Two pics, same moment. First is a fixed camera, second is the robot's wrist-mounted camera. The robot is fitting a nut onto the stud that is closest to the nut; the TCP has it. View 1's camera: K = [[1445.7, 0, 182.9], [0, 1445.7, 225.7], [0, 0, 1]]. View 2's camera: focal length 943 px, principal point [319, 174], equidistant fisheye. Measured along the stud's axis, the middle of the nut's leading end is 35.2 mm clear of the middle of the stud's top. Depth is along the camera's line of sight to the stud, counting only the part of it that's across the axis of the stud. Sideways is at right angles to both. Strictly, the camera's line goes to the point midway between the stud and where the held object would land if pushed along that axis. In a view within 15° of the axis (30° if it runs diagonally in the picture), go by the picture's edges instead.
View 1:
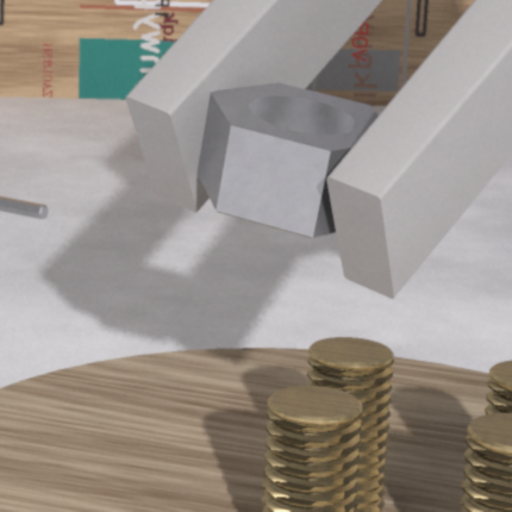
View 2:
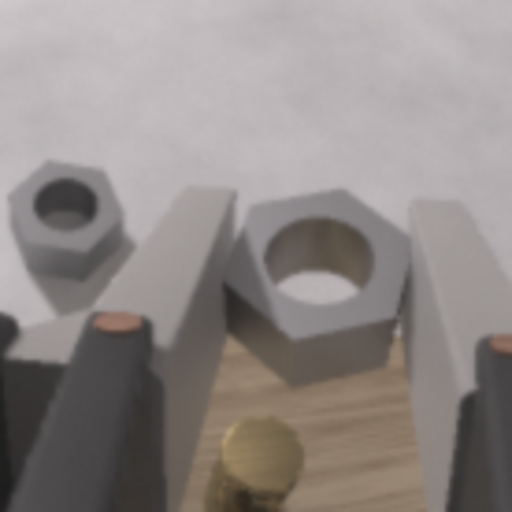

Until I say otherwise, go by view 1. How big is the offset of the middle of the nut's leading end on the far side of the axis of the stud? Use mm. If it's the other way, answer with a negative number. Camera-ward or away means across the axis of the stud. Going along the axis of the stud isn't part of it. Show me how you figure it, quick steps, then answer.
View 1: lower end at [286, 198], stud at [315, 400]
View 2: lower end at [316, 312], stud at [264, 452]
Let g be the gap along the axis, d the offset away from view 1's camera, and s the offset to the right in view 1
s ≈ -6.1 mm
In view 1 it looks 30.3 mm out along the axis: 0.94 g + 0.35 d = 30.3
In view 2 it looks -1.8 mm across the axis (right is positive): 0.76 d - 0.65 s = -1.8
Solving: g = 35.1 mm, d = -7.6 mm
=> -7.6
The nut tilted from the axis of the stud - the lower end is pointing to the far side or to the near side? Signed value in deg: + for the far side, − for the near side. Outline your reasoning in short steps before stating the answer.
Lower end at [286, 198]
10 mm back along its center line: [298, 137]
If it were straight, that would be at [290, 133]
The difference has a component of 1.7 px to the near side
At about 1.16 px/mm, that's 1.7 / 1.16 = 1.5 mm
Its top leans asin(1.5 / 10) = 9° that way, so its lower end points to the far side
=> 9
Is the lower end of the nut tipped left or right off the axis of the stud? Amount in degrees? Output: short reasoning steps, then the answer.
Lower end at [286, 198]
10 mm back along its center line: [298, 137]
If it were straight, that would be at [290, 133]
The difference has a component of 9.0 px right
At about 6.67 px/mm, that's 9.0 / 6.67 = 1.3 mm
Its top leans asin(1.3 / 10) = 7° that way, so its lower end points left
=> 7 degrees left
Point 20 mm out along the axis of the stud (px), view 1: [321, 283]
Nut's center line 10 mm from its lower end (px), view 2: [318, 273]
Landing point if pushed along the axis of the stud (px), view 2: [275, 407]
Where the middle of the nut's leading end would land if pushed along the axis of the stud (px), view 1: [276, 415]
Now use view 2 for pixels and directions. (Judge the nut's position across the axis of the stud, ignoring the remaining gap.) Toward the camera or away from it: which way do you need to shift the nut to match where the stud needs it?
Toward
